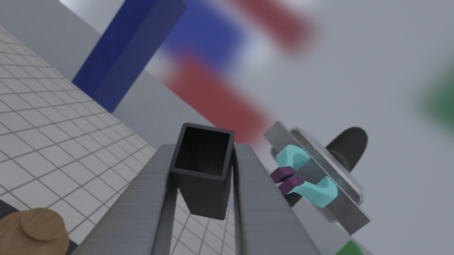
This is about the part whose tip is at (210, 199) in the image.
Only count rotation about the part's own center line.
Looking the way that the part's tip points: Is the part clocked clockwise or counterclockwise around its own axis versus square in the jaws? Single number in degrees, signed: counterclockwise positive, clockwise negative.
-11
